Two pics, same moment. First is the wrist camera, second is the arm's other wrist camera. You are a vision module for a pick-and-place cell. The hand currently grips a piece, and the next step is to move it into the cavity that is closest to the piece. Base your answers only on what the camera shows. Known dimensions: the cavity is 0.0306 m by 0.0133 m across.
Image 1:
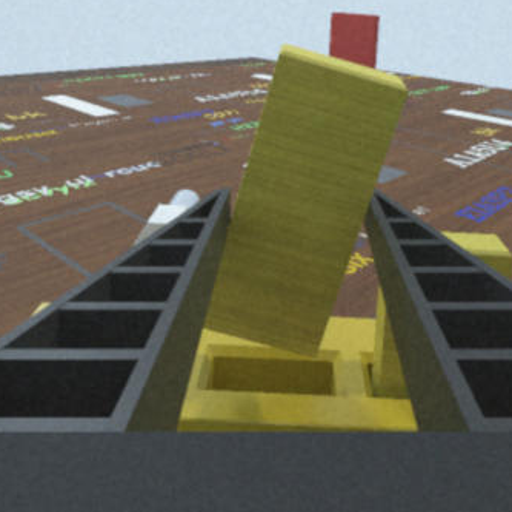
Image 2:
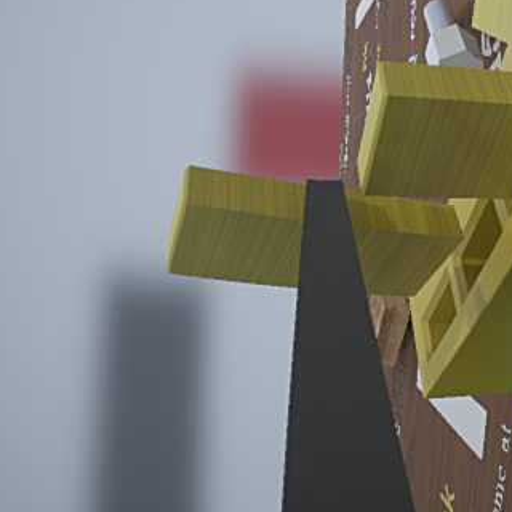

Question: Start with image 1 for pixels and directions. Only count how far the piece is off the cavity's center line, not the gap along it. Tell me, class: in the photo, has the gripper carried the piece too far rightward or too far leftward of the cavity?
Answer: It has carried it too far leftward.
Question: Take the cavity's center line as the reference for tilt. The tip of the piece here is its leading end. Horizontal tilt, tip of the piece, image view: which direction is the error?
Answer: Left
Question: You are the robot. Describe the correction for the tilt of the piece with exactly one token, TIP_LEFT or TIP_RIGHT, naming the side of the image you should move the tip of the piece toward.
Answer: TIP_RIGHT
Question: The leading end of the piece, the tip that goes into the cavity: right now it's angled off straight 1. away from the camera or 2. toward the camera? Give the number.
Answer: 1
